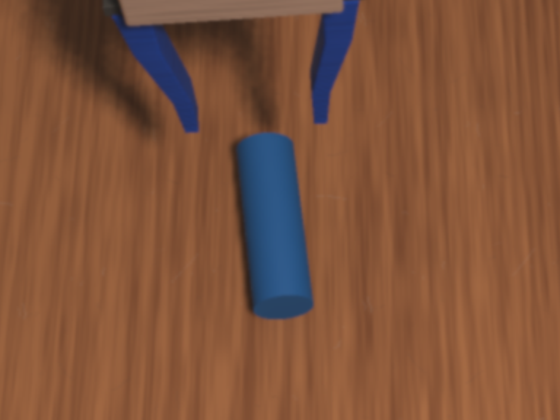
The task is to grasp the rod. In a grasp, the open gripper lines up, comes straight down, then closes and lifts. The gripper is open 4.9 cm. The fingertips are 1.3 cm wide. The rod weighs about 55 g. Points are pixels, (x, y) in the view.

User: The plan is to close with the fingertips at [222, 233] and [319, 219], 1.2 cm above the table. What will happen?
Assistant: It's held firmly, and lifts cleanly.
